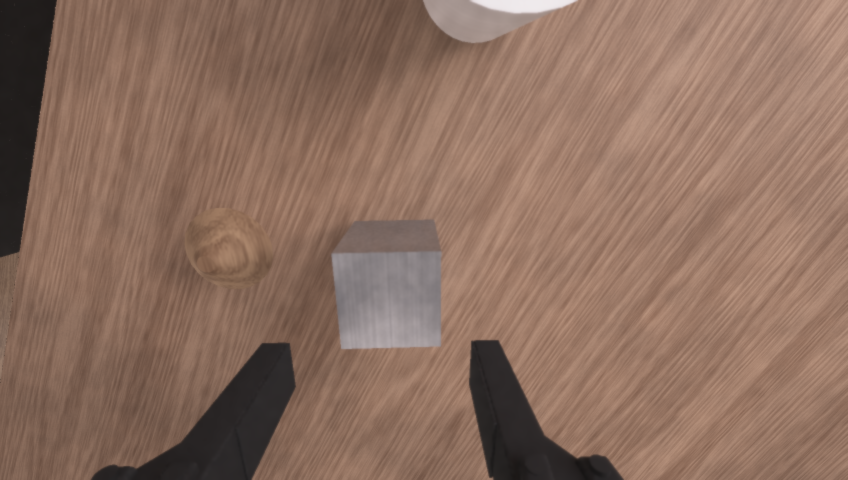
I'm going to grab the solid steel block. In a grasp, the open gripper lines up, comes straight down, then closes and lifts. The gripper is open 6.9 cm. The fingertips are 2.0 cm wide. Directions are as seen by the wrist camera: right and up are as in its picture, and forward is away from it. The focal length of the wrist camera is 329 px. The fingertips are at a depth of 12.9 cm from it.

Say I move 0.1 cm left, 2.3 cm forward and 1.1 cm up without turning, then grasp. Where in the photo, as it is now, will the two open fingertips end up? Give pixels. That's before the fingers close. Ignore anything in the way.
[310, 322] and [461, 320]

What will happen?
It's held firmly, and lifts cleanly.
